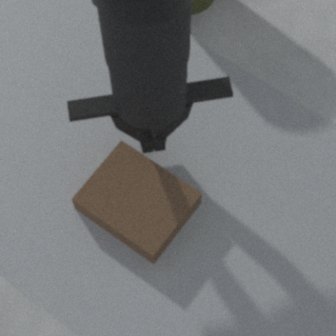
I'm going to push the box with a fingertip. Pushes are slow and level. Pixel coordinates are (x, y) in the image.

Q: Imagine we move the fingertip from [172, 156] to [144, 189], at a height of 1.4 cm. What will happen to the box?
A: It slides along with almost no turn.
